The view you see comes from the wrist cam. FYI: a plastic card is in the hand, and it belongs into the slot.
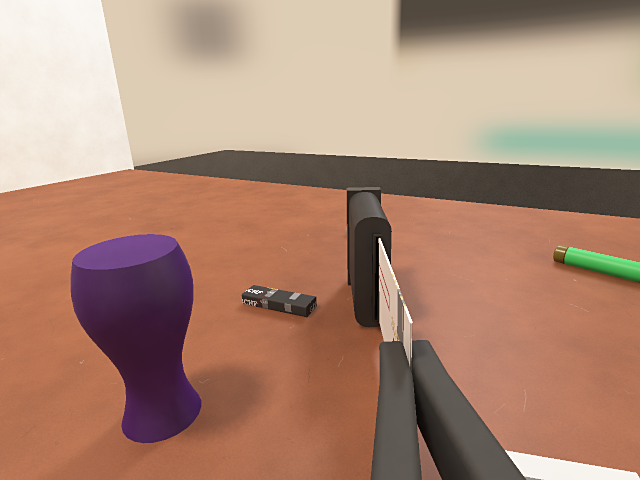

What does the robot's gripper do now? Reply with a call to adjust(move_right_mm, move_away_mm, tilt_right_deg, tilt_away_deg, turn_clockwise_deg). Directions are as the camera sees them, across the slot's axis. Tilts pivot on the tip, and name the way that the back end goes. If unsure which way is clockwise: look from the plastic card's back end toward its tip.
adjust(-1.5, 2.6, 0, 0, 2)
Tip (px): [379, 282]
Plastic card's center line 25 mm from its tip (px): [386, 303]
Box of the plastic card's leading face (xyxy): [378, 240, 381, 320]
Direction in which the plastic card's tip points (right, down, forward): [0.01, -0.35, 0.94]
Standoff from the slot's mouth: 8.7 mm
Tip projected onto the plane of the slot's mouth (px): [378, 275]
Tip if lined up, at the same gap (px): [378, 286]
